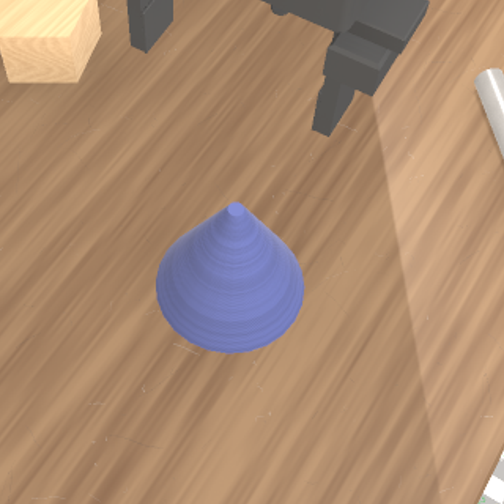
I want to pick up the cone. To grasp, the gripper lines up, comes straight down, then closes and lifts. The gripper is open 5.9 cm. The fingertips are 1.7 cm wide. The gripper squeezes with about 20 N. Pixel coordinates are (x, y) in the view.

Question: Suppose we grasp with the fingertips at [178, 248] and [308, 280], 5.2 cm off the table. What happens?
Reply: A finger catches its edge, and pushes it aside.
